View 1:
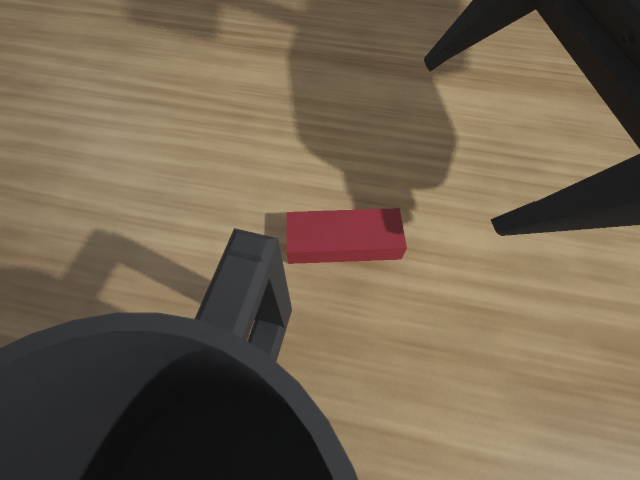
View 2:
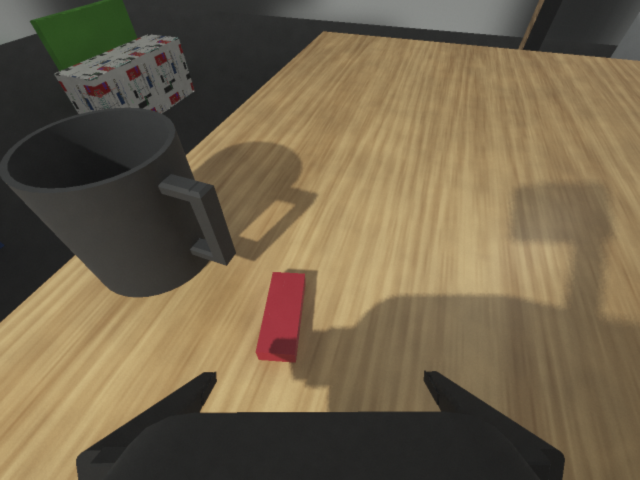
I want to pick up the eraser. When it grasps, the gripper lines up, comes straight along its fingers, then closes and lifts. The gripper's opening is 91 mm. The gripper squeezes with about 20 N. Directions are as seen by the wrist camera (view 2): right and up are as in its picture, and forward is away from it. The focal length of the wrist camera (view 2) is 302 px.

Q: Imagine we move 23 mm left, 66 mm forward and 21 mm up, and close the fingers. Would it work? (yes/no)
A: yes

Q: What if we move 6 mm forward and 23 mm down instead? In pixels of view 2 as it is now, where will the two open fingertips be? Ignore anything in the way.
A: (221, 419) and (418, 418)

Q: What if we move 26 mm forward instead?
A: (233, 353) and (406, 353)

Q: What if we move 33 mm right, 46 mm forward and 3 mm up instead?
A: (299, 336) and (453, 336)
